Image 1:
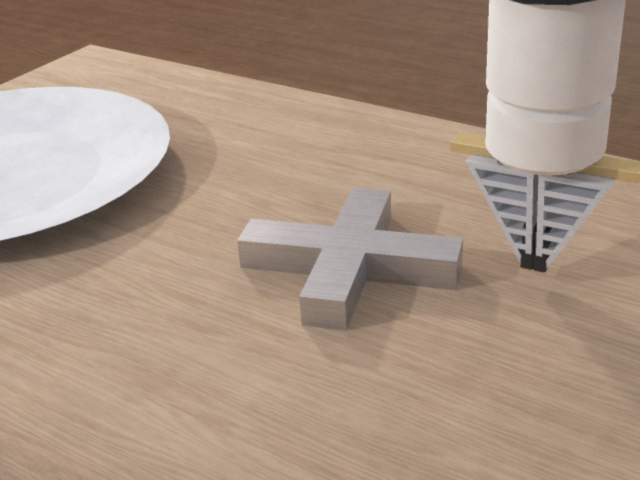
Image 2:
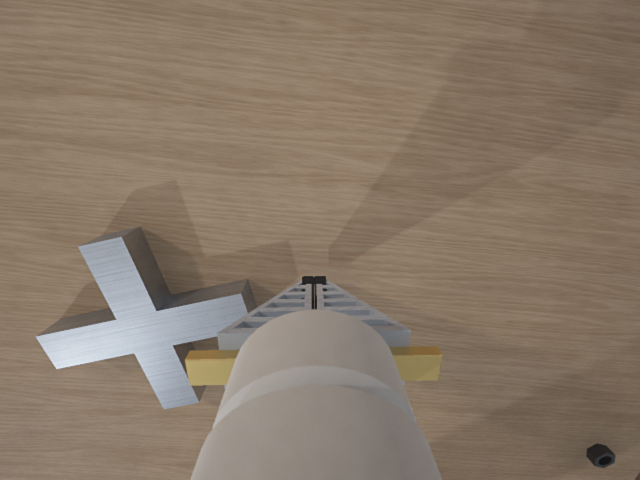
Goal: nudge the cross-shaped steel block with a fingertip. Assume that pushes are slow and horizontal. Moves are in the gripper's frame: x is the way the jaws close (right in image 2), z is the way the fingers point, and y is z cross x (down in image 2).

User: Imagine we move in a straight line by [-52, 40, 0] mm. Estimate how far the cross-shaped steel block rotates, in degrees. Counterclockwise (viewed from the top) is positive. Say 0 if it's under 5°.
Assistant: -16

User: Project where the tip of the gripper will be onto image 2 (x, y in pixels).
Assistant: [234, 340]

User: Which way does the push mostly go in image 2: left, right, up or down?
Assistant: left

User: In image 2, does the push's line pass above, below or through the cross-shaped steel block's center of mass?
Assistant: Below it

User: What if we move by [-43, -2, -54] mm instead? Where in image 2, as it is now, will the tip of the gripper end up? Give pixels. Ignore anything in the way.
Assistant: [215, 339]

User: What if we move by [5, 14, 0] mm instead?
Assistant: [322, 303]

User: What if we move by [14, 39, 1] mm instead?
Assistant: [336, 336]
